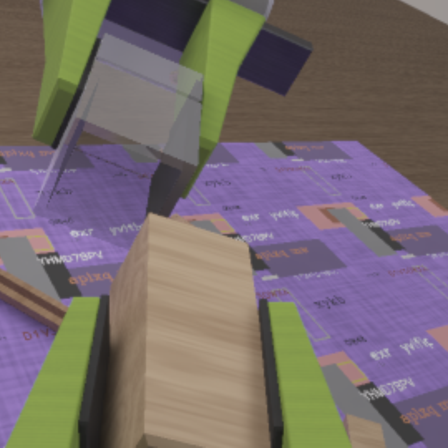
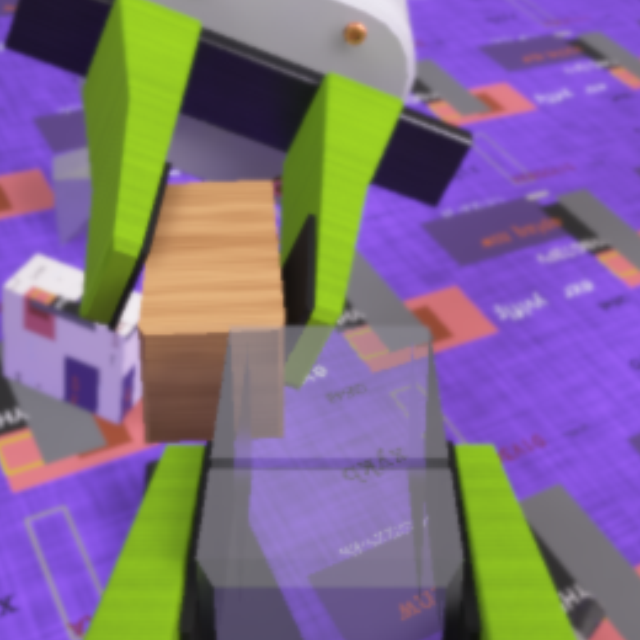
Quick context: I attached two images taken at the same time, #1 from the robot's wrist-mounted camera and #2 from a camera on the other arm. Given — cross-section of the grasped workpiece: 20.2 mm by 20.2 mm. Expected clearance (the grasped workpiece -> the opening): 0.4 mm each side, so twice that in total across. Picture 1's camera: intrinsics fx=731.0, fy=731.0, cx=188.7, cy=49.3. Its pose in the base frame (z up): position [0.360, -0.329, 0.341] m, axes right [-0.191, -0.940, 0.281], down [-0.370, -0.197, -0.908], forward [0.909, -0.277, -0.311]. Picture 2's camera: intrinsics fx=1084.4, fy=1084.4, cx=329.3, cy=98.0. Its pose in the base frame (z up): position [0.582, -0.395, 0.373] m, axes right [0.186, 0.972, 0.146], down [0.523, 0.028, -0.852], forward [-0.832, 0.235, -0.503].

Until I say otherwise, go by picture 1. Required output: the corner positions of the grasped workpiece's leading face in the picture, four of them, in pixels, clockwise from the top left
(152, 214), (240, 241), (201, 305), (116, 280)
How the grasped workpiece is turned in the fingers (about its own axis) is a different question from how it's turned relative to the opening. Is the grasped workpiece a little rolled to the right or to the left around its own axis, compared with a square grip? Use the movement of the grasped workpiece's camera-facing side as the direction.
right
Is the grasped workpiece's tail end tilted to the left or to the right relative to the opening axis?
right
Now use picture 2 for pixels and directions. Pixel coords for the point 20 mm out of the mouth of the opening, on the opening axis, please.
(329, 319)
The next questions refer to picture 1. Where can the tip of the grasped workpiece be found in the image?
(177, 261)
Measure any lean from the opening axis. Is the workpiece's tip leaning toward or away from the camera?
It's leaning toward the camera.
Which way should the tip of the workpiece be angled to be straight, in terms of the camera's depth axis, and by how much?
Away from the camera, 1.9°
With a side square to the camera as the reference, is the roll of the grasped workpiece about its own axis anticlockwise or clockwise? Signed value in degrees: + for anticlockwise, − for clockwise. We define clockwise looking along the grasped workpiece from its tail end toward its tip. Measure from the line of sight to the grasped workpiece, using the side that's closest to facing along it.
-24.3
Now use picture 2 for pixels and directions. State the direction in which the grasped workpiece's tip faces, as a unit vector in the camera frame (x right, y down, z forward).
[0.09, 0.38, -0.92]
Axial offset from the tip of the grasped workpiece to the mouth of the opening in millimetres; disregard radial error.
8.6 mm
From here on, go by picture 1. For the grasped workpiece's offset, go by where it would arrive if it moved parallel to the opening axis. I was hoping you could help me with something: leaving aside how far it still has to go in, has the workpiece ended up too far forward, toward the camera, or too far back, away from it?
back
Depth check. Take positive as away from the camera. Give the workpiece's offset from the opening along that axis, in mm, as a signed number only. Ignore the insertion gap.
+8.0
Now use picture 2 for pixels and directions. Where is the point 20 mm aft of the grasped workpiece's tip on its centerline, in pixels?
(214, 308)
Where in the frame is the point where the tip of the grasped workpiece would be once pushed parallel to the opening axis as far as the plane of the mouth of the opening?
(206, 428)
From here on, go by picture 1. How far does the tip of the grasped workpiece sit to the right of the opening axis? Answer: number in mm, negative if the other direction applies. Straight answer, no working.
14.8
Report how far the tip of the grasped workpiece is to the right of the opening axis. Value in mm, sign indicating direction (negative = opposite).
14.8
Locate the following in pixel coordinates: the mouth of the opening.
(112, 190)
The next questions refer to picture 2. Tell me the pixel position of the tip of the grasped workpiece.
(213, 387)
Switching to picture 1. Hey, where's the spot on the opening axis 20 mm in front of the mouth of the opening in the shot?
(96, 260)
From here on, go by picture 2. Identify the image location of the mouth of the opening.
(329, 407)
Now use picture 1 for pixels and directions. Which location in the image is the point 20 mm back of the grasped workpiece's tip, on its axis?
(180, 347)
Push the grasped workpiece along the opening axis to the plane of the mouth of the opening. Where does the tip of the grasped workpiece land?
(180, 232)
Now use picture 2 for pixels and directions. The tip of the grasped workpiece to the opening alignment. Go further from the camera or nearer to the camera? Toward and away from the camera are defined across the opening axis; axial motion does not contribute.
nearer
